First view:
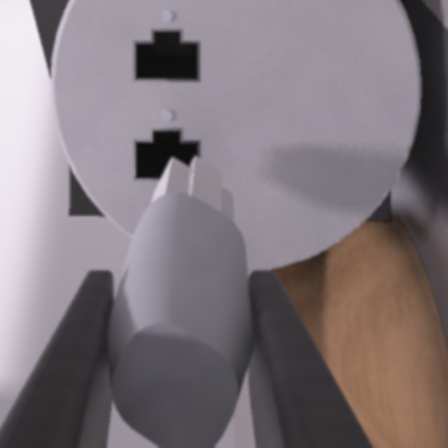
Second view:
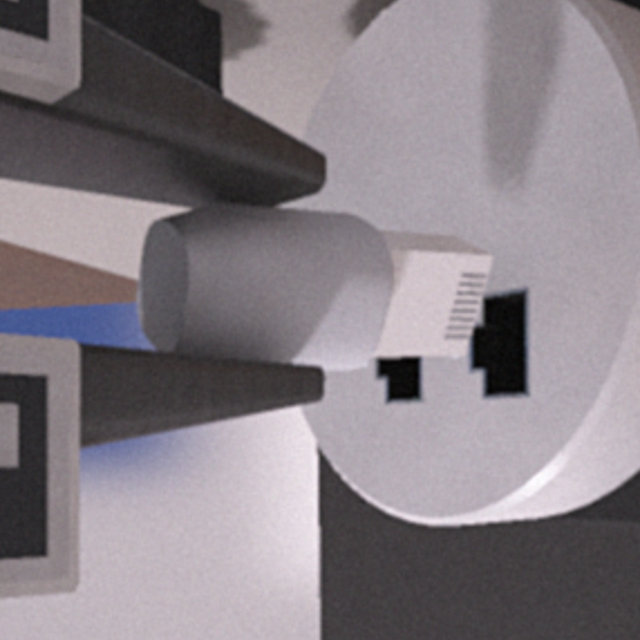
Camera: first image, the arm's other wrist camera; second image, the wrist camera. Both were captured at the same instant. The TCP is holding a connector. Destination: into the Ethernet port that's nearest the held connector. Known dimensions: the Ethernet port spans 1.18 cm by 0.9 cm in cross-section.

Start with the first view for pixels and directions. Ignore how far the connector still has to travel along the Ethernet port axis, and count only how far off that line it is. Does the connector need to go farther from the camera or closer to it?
Closer to the camera, by 1 mm.
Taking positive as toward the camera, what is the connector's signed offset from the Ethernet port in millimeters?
-1 mm
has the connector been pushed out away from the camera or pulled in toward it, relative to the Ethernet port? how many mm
pushed out away from the camera, 1 mm
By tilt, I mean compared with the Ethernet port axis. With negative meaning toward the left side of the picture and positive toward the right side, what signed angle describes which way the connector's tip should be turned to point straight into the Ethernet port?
-3°
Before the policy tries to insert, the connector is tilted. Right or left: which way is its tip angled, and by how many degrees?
Right, 3 degrees
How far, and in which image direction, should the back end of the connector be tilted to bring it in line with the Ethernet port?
3° to the right
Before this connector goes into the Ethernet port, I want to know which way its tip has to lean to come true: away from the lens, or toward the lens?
Toward the lens
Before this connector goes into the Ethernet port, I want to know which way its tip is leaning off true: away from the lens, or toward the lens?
Away from the lens
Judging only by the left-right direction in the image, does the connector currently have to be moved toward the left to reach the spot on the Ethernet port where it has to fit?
Yes
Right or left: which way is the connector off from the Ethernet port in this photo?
It's off to the right.
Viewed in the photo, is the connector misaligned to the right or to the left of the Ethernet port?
Right
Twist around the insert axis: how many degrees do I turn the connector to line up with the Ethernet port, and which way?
28°, counterclockwise
